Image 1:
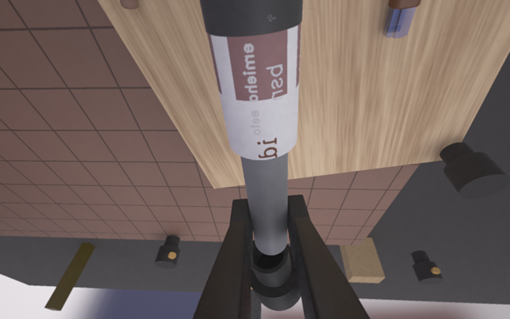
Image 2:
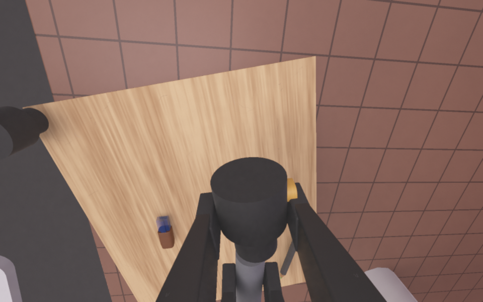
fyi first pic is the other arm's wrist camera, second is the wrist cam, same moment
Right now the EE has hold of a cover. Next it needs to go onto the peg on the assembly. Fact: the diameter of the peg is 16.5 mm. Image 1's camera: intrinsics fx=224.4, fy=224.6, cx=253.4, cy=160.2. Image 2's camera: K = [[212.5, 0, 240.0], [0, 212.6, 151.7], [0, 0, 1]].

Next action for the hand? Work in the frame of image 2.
Tilt the cover's tail end 7° right, pivoting on its leading end. Move the cover 3 mm left and 1 mm to the far side. Then slide it straight on.
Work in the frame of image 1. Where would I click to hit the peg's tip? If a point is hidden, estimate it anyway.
(271, 239)
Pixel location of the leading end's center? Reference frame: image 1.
(267, 252)
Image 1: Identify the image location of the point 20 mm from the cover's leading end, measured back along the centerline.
(273, 267)
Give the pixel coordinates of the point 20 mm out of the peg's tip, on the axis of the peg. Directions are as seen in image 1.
(272, 258)
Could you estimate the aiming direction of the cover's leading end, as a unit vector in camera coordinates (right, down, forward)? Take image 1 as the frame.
[-0.21, -0.73, -0.65]
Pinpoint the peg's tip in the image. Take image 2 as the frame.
(250, 252)
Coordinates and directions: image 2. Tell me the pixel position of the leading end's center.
(255, 243)
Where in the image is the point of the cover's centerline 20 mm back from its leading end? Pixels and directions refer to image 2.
(252, 214)
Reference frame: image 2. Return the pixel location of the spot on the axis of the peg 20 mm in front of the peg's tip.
(251, 226)
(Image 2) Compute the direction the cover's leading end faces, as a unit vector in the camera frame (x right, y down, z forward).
[0.11, 0.87, 0.48]
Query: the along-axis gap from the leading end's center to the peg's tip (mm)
9 mm
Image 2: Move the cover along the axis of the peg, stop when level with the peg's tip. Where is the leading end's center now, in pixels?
(255, 254)
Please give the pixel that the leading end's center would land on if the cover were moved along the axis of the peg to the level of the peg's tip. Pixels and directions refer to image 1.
(266, 242)
